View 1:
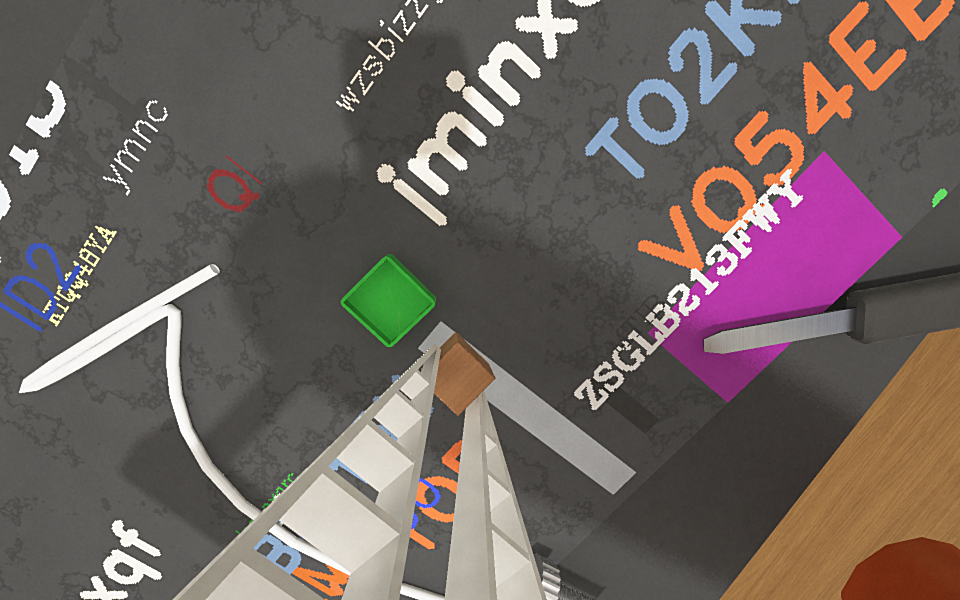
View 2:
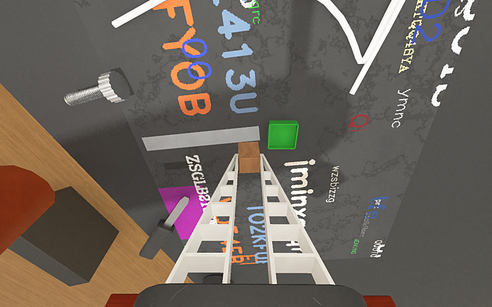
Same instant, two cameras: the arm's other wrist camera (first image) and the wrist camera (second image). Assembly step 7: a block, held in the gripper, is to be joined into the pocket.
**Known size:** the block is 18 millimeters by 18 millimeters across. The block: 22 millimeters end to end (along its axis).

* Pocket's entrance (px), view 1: (388, 303)
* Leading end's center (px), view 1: (455, 363)
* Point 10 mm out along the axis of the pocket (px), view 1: (383, 309)
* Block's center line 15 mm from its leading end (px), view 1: (457, 374)
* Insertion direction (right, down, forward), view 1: [-0.03, -0.25, 0.97]
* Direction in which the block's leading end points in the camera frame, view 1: [-0.09, -0.08, 0.99]
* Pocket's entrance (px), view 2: (282, 137)
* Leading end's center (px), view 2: (247, 149)
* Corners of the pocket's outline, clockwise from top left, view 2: (270, 125), (297, 125), (294, 148), (269, 148)
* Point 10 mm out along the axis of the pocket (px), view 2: (284, 142)
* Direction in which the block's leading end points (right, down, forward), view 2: [-0.07, -0.67, 0.74]
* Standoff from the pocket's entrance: 14.0 mm
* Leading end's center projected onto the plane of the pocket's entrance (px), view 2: (247, 141)
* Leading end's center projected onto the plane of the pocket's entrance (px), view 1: (456, 350)
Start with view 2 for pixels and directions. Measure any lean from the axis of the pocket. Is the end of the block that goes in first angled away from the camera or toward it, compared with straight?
toward
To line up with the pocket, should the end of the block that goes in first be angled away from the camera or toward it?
away
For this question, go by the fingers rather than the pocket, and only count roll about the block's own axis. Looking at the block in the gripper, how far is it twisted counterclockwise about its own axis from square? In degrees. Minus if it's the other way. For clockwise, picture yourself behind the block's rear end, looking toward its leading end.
0
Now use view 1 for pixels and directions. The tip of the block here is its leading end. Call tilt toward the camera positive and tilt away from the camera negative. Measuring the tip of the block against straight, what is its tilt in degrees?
-10°
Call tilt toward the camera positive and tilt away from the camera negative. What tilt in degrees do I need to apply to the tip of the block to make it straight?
+10°
